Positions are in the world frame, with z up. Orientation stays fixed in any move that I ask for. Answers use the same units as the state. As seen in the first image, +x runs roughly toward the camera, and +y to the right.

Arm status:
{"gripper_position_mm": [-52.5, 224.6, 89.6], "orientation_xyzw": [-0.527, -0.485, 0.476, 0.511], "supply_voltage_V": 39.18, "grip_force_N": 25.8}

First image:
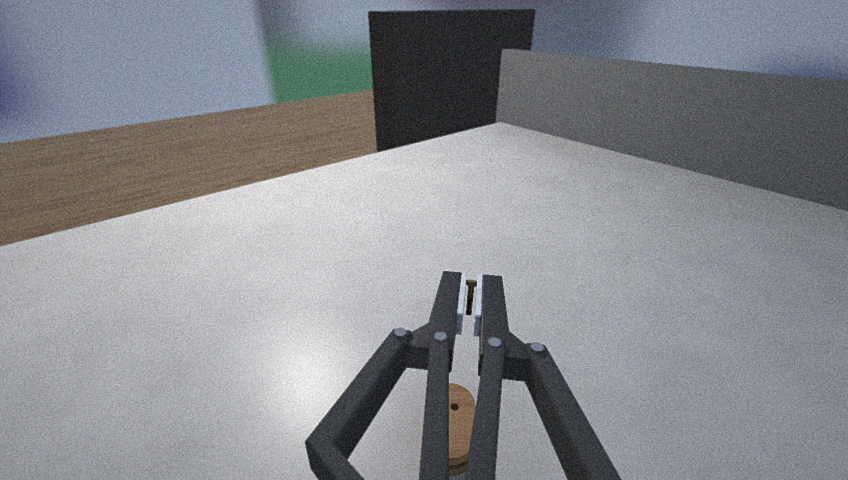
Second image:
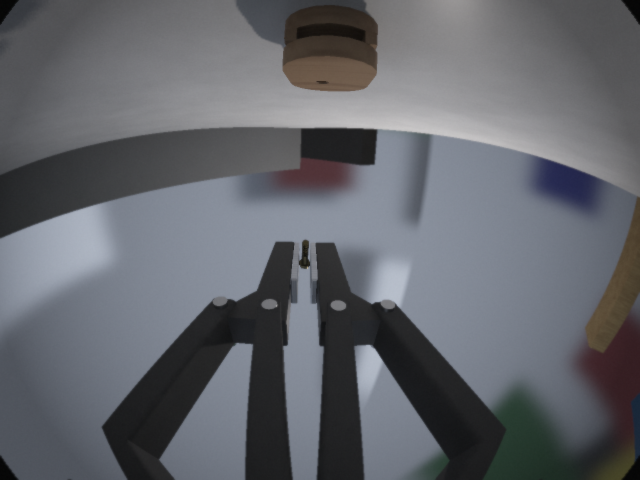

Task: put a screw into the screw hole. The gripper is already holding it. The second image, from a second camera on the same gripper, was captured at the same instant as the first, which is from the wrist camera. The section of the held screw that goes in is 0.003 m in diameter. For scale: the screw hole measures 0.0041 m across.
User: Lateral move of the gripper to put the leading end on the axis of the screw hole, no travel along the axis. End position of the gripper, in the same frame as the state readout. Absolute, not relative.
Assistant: [-49.3, 220.4, 89.6]

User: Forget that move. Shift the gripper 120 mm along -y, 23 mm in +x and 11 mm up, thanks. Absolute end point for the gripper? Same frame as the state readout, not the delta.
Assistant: [-29.5, 104.6, 100.6]
